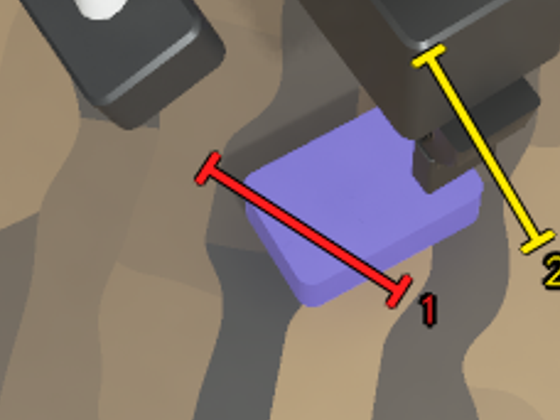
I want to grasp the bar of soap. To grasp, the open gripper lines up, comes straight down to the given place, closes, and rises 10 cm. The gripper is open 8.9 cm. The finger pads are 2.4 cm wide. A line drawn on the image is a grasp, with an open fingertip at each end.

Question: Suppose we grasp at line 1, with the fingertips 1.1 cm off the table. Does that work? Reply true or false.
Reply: true
